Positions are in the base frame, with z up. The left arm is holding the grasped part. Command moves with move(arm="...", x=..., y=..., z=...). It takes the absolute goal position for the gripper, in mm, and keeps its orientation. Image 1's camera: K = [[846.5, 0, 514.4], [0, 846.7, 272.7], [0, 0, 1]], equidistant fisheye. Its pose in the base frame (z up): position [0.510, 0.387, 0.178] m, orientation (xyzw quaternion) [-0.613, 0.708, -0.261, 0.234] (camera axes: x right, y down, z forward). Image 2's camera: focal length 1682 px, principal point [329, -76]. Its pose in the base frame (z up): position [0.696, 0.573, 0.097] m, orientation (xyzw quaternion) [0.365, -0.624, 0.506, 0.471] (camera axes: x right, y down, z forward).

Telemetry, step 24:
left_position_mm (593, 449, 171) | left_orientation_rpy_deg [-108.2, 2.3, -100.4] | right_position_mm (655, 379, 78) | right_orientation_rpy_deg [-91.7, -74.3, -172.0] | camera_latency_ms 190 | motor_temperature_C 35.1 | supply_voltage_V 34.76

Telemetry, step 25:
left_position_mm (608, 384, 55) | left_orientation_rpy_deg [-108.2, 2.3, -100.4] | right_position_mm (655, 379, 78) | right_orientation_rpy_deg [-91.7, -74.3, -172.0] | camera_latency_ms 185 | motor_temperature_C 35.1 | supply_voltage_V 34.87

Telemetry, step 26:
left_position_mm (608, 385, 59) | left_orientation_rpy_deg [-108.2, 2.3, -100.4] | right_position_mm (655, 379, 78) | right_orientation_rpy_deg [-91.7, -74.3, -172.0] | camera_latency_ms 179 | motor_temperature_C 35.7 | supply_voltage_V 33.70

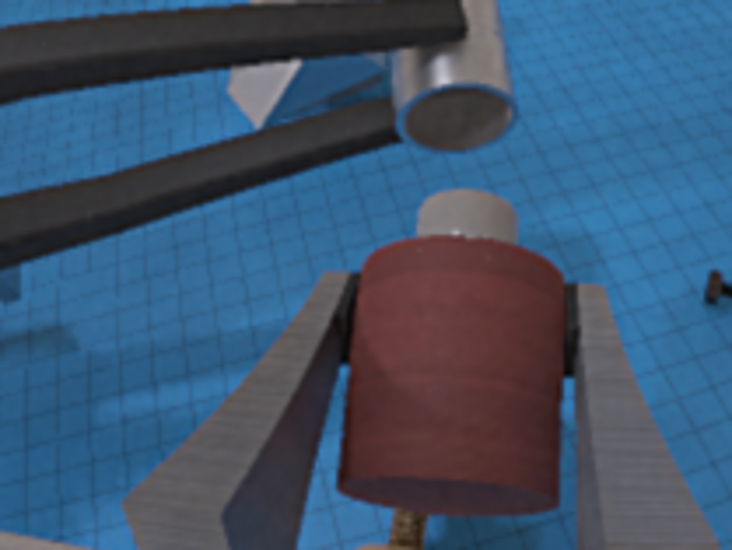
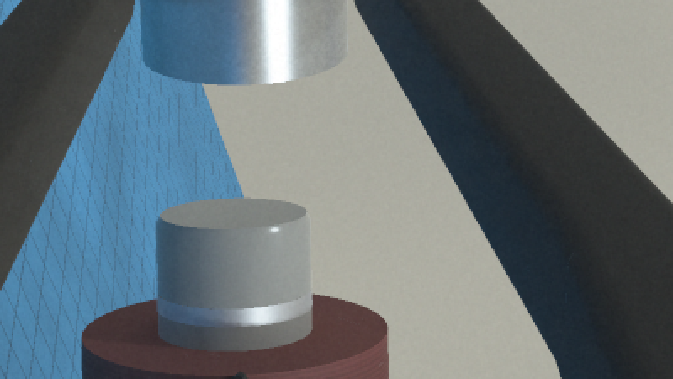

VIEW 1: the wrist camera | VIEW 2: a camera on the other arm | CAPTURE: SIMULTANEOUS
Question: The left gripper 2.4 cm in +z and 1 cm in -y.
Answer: move(arm="left", x=608, y=375, z=83)
